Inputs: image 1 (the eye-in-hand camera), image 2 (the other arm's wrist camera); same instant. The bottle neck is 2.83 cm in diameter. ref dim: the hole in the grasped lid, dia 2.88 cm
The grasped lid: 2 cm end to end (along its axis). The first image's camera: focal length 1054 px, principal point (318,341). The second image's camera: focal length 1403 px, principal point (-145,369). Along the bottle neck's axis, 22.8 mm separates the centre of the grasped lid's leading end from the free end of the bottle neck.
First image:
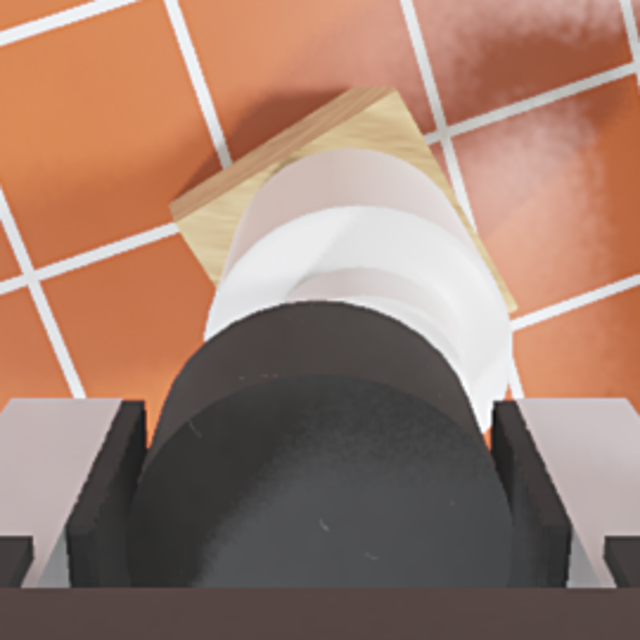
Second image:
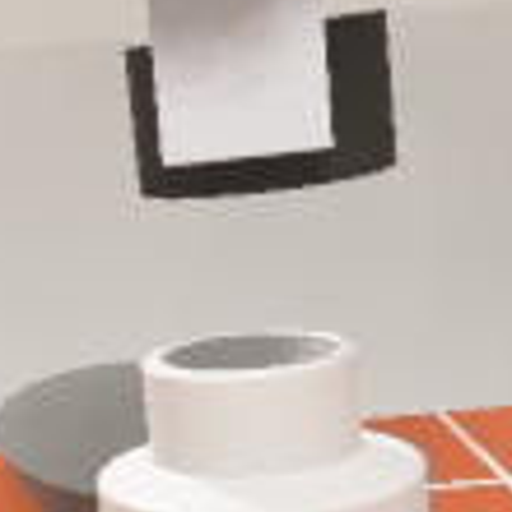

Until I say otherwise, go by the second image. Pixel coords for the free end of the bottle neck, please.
(246,351)
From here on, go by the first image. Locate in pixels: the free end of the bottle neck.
(362,403)
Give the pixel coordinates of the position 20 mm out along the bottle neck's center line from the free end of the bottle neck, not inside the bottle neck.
(370,475)
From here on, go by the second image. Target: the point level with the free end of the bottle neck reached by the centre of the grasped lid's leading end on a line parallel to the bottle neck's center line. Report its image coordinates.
(278,340)
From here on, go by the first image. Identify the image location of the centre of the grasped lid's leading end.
(317,451)
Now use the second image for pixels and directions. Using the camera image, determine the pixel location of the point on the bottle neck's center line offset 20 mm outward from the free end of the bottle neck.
(234,207)
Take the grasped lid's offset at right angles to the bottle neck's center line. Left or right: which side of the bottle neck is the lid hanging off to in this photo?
right
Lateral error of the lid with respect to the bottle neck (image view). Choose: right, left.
Right
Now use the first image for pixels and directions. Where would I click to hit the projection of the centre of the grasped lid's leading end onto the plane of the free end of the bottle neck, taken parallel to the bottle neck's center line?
(317,373)
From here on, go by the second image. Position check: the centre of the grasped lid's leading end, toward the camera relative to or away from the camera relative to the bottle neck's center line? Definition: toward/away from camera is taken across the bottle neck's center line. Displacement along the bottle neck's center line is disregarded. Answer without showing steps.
away
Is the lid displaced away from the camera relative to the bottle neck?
Yes
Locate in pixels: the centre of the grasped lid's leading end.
(265,178)
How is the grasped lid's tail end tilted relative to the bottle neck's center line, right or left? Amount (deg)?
left, 0.7 degrees
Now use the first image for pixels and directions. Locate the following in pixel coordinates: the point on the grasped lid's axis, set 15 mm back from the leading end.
(319,523)
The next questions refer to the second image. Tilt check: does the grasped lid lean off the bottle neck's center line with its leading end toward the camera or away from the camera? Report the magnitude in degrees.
away, 0.7 degrees
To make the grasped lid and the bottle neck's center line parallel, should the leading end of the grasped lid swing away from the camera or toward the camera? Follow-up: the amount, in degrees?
toward, 0.7 degrees
